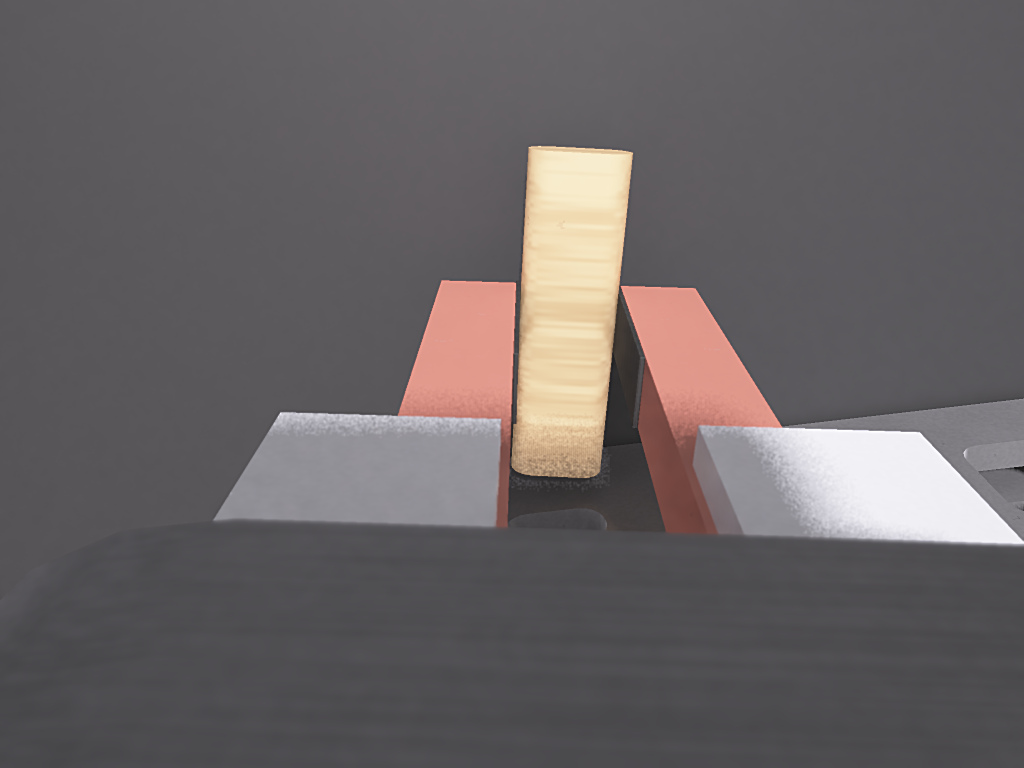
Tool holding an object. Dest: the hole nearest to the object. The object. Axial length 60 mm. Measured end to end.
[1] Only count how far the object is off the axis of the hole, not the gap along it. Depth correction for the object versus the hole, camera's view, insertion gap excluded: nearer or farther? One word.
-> nearer
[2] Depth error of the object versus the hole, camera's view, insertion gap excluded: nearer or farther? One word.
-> farther
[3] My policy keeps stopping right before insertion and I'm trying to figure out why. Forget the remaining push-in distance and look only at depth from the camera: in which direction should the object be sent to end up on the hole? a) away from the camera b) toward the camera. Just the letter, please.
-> b
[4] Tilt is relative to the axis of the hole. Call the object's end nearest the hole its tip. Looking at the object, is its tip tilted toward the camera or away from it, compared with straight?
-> toward
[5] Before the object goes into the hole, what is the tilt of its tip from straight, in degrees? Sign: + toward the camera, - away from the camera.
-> +6.2°
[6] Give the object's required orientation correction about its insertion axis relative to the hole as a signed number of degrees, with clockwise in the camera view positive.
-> -2.4°
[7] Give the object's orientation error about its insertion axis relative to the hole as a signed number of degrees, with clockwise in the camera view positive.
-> 2.4°
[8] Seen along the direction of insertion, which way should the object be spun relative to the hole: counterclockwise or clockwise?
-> It should be spun counterclockwise.
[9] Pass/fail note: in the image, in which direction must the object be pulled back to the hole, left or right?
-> Left
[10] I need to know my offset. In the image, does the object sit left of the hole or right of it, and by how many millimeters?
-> Right of it, 1.6 mm
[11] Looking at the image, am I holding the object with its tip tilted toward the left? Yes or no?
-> Yes
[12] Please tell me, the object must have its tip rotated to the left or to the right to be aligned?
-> To the right.
